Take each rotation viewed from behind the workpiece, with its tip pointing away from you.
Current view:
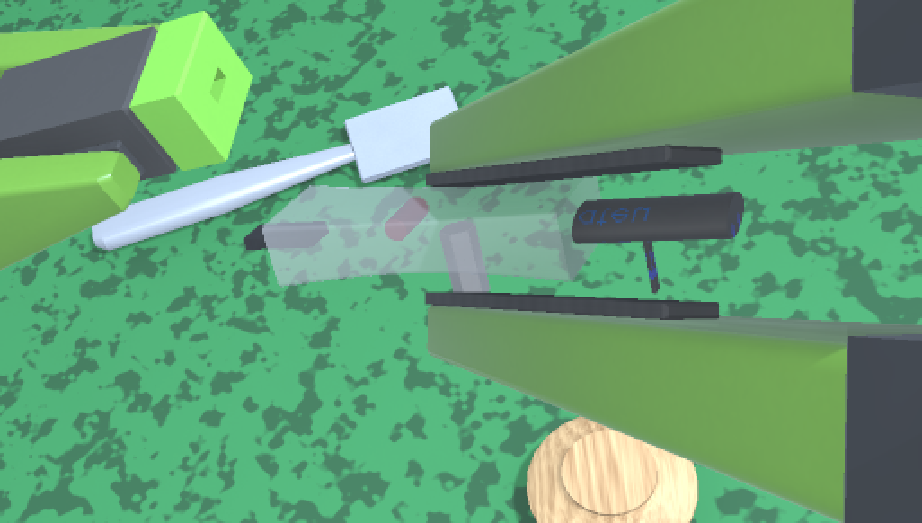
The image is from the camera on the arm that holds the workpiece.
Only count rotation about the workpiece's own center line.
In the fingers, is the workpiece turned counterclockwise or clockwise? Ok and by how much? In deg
counterclockwise, 27°
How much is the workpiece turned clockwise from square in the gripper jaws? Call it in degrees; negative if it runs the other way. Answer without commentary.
-27
